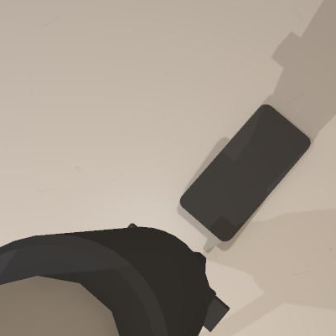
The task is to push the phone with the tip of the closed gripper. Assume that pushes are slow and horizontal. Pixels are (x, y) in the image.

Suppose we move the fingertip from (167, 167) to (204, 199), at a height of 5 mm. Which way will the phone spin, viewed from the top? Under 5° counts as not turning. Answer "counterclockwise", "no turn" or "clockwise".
counterclockwise
